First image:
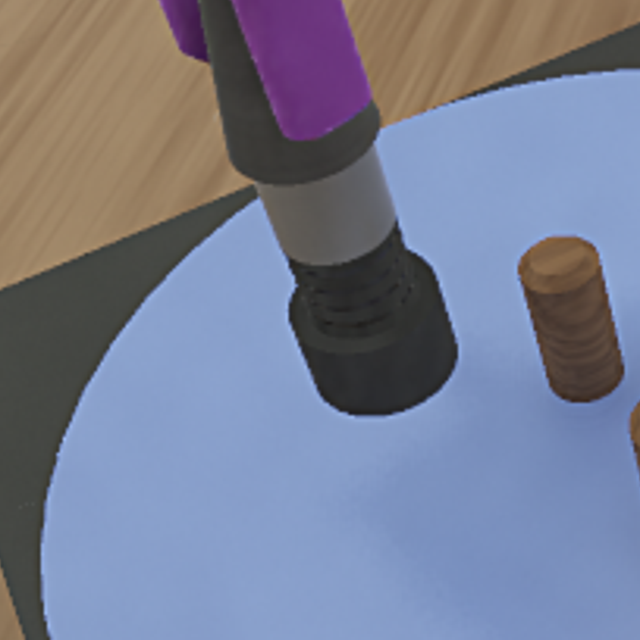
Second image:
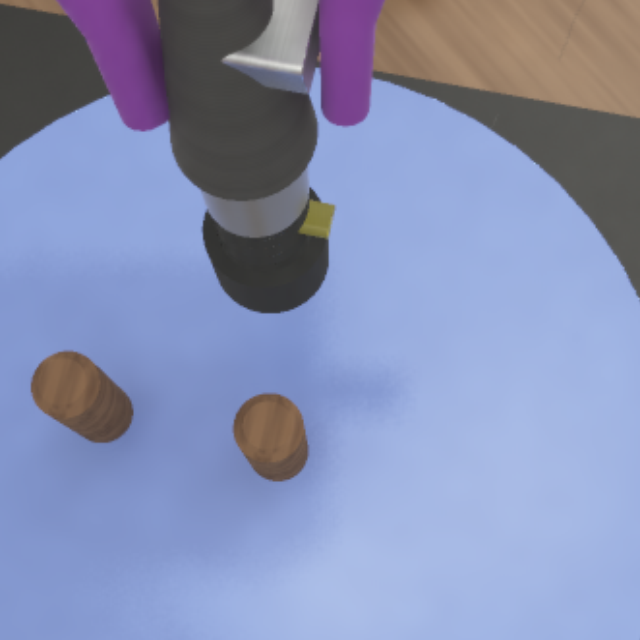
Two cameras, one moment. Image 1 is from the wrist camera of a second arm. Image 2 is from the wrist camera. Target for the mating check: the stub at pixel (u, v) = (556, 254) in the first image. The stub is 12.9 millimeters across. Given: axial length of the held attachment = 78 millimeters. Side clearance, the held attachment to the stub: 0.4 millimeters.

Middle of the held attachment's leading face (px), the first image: x=386, y=363
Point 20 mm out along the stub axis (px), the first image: x=532, y=158
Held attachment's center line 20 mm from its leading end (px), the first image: x=352, y=268
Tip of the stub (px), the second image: x=267, y=425
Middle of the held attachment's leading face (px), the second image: x=271, y=259
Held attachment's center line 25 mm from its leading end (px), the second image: x=258, y=198
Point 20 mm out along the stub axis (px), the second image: x=257, y=400
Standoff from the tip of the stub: 0.3 mm
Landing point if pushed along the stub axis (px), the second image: x=271, y=259
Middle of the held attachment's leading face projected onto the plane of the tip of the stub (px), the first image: x=386, y=364
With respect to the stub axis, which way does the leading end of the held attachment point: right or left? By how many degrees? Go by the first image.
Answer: Left, 0.5°
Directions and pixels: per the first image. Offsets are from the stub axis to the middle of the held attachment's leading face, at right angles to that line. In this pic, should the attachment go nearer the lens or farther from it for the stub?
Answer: Farther
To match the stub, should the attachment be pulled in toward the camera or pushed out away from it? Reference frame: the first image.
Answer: Pushed out
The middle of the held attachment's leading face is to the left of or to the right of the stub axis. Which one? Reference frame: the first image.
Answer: Left
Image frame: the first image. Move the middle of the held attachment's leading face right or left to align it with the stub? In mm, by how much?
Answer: Right, 29.0 mm
